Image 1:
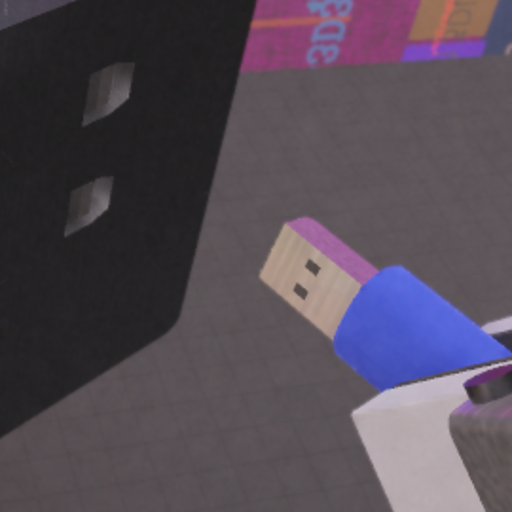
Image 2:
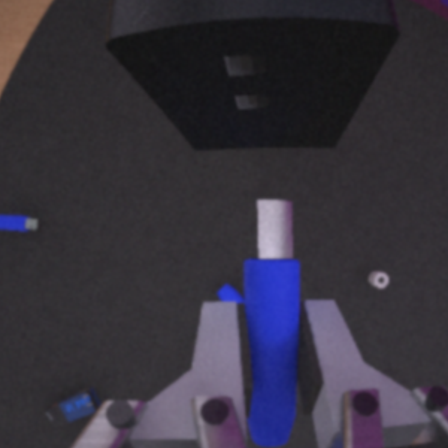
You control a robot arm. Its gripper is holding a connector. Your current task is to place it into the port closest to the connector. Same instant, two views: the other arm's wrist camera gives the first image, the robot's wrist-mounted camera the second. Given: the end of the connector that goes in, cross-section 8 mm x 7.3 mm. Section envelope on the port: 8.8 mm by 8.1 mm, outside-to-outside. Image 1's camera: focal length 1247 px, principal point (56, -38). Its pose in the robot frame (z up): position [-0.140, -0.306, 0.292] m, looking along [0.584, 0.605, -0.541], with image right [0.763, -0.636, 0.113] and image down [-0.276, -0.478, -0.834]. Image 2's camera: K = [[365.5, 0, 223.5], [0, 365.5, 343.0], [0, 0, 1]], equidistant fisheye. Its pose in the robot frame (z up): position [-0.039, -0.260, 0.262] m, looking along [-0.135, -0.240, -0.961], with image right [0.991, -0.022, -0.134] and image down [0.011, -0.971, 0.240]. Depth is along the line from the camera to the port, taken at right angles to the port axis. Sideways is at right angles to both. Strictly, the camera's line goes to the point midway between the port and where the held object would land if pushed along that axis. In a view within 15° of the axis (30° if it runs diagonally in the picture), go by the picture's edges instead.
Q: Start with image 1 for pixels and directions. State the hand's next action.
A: Twist the connector 17° counterclockwise, as seen from its tail end. Move the connector 0.6 mm up in the image and 5.9 mm towards the camera. Then slide it straight in.

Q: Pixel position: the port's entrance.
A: (109, 90)

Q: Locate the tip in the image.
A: (287, 243)

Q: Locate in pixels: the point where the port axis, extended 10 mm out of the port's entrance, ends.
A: (161, 133)

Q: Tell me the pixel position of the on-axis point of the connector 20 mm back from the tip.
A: (422, 354)

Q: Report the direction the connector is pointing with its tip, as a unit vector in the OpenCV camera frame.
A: [-0.64, -0.48, 0.61]

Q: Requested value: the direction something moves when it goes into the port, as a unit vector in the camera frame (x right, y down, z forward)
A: [-0.64, -0.48, 0.61]

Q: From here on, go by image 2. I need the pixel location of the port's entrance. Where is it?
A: (246, 65)

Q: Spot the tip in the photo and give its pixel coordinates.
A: (270, 201)

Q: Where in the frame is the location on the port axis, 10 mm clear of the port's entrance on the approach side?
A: (248, 106)

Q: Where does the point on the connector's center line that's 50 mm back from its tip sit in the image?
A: (269, 428)

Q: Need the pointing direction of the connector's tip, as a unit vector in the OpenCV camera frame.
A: [-0.02, -0.97, -0.24]

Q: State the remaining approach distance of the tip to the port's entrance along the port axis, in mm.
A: 29.5 mm

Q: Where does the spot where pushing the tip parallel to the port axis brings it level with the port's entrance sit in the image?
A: (265, 74)

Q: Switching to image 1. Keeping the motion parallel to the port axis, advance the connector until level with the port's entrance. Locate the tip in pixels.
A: (124, 108)
